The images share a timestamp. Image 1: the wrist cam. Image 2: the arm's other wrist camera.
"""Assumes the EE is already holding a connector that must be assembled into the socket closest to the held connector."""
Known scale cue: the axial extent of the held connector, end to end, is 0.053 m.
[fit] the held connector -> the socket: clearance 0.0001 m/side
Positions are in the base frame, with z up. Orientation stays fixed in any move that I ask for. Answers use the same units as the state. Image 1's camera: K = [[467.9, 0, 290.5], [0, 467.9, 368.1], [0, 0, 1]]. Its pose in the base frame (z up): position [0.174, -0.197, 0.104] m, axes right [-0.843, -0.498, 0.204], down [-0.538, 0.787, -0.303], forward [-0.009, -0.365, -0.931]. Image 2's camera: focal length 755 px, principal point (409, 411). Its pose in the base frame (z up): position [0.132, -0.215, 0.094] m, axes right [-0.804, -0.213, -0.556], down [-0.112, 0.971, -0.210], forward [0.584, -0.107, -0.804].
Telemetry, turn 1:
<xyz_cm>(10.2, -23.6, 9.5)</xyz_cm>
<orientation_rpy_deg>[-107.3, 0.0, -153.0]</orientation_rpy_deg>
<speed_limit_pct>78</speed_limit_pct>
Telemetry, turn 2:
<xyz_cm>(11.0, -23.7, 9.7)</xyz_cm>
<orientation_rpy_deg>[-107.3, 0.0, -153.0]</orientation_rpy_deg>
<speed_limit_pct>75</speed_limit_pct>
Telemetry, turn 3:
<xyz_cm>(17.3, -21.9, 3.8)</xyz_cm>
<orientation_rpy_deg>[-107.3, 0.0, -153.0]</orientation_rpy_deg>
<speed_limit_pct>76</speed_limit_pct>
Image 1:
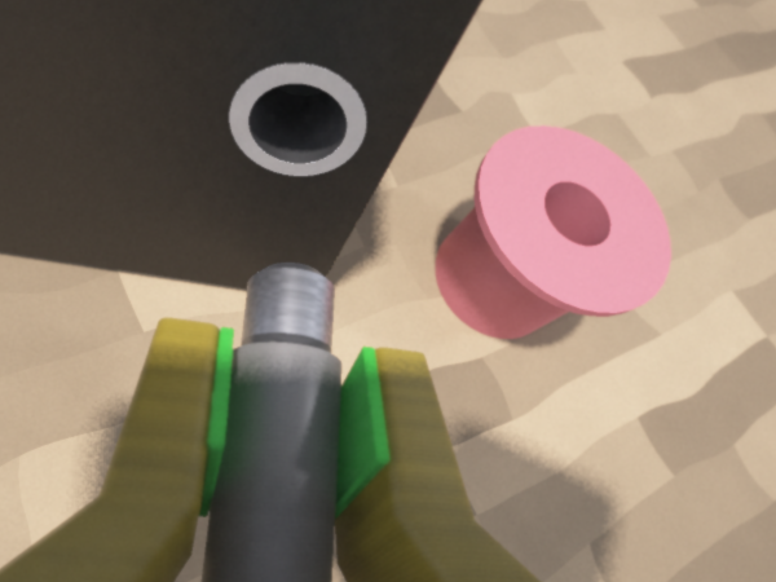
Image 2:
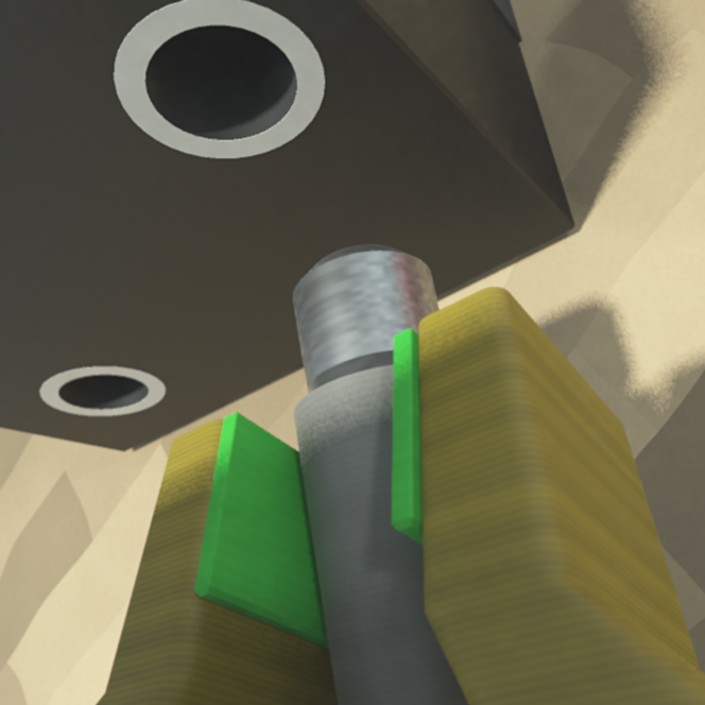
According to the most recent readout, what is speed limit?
76%

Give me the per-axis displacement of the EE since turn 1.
(7.1, 1.7, -5.7)
